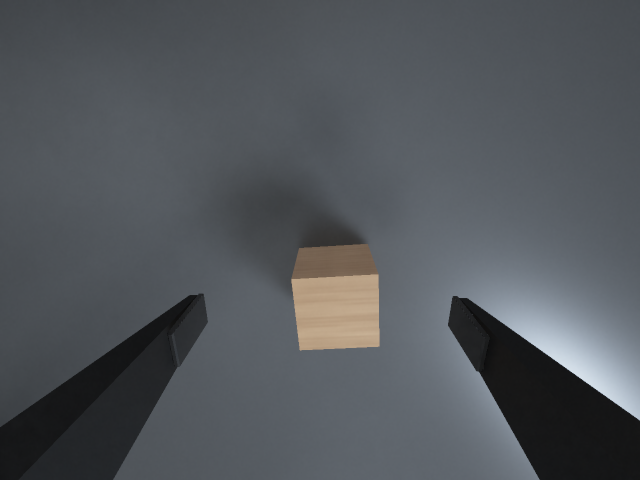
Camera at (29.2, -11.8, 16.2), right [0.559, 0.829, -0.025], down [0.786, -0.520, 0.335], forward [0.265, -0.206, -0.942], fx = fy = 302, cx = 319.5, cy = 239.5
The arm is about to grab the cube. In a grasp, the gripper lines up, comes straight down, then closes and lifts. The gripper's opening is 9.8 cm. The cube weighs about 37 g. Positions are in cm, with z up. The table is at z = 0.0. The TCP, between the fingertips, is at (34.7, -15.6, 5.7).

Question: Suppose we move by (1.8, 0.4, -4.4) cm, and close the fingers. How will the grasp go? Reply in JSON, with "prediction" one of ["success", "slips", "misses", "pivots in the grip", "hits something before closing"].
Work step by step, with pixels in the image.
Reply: Open fingertips: (262, 284) and (439, 286)
Their height above the table: 1.3 cm
Way in: clear.
The fingers overlap it by 2.6 cm from their tips.
Width at the pads: 3.9 cm
Once gripped, the pads press on it head-on.
Weight: about 37 g
Center of mass: (336, 293), 0.1 cm horizontally from the middle of where it's gripped
The pads can hold that.
Answer: {"prediction": "success"}

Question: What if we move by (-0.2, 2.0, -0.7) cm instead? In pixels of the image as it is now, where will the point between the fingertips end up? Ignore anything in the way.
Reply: (364, 273)

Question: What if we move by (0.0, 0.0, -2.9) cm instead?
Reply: (327, 276)

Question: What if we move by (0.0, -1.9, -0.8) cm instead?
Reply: (290, 320)

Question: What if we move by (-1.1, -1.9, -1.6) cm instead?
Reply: (279, 292)

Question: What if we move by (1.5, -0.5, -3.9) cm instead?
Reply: (334, 293)

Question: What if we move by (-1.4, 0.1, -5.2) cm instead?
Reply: (315, 238)

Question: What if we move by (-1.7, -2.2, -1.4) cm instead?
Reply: (265, 287)
